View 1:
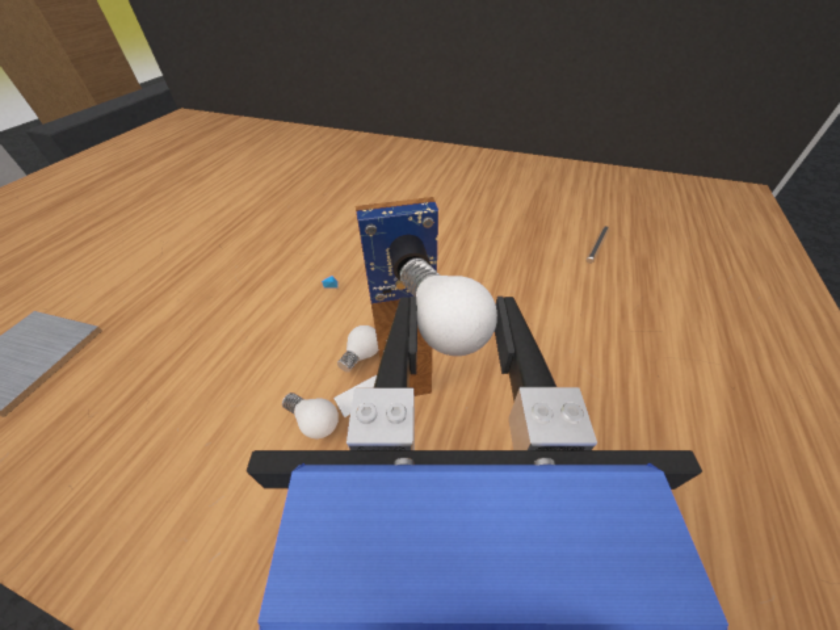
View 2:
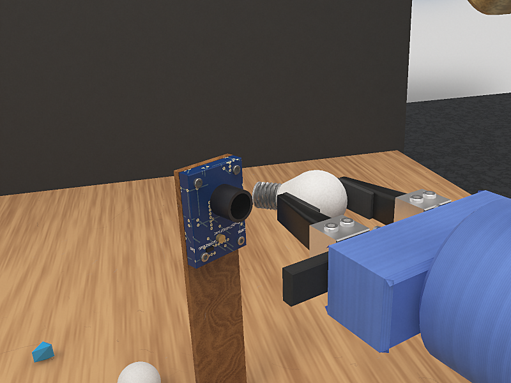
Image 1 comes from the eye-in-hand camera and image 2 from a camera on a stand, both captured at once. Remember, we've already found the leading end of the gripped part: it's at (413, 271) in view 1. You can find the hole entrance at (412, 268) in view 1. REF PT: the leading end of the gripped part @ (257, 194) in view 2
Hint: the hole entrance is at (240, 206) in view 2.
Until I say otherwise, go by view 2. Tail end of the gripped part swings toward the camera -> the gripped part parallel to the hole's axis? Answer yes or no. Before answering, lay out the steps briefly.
If it were straight, the gripped part would be seen about 48° from end-on
It's seen about 65° from end-on
Its tail end leans 65 - 48 = 17° away from the camera, so its leading end points toward the camera
Answer: yes

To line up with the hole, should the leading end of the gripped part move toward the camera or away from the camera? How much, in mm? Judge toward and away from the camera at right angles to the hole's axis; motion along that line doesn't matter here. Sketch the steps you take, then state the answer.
View 2: leading end at (257, 194), hole at (240, 206)
View 1: leading end at (413, 271), hole at (412, 268)
Let g be the gap along the axis, d the offset away from view 2's camera, and s the offset downward in view 2
s ≈ -8.7 mm
In view 2 it looks 6.0 mm out along the axis: 0.72 g + 0.69 d + 0.01 s = 6.0
In view 1 it looks 0.1 mm across the axis (right is positive): 0.74 d - 0.67 s = 0.1
Solving: g = 15.9 mm, d = -7.7 mm
Answer: away, 7.7 mm

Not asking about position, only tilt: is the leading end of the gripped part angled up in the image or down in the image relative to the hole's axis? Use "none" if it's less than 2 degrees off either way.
down
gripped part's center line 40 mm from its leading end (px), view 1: (470, 330)
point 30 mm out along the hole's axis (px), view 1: (425, 313)
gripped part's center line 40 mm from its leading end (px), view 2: (332, 202)
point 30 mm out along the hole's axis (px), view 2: (281, 221)
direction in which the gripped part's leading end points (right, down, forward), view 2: [-0.90, -0.09, 0.43]
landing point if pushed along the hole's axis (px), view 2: (236, 187)
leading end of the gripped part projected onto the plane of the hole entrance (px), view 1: (406, 249)

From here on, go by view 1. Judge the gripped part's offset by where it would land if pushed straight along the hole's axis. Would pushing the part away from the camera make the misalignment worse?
No
